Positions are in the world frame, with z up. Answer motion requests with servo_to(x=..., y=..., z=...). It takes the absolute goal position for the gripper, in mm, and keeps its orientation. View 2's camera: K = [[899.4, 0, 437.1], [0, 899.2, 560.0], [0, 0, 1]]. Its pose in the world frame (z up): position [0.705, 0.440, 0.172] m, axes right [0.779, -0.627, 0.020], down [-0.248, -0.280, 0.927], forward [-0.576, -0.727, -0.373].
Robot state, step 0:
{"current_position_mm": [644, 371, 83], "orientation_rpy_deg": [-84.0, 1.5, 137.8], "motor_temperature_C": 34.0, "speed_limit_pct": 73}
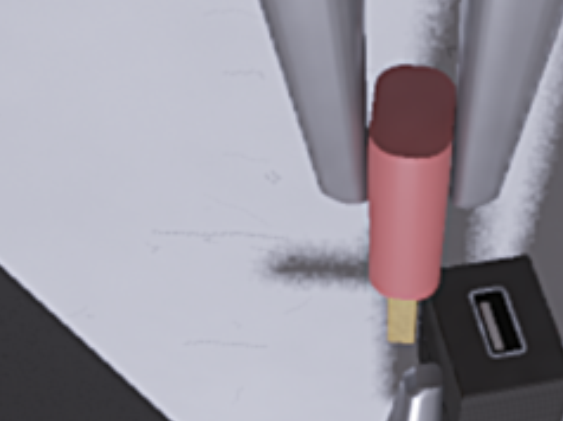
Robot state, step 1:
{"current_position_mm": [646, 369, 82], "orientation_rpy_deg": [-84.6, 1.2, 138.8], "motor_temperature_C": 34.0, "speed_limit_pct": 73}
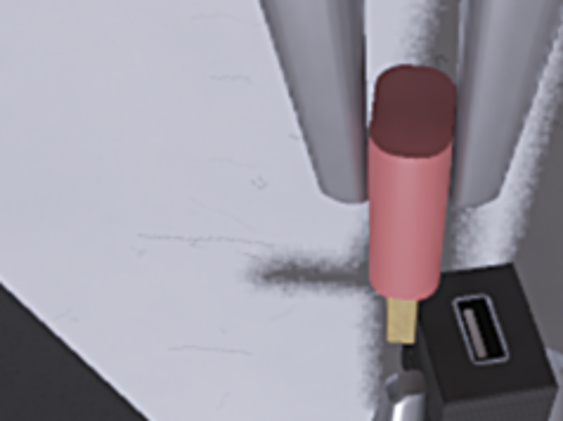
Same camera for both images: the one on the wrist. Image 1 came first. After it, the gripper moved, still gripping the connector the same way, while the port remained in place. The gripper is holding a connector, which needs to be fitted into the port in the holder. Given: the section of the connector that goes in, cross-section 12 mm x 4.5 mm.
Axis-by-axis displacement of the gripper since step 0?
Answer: [2, -2, -1]

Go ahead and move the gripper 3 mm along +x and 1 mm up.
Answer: servo_to(x=649, y=369, z=83)
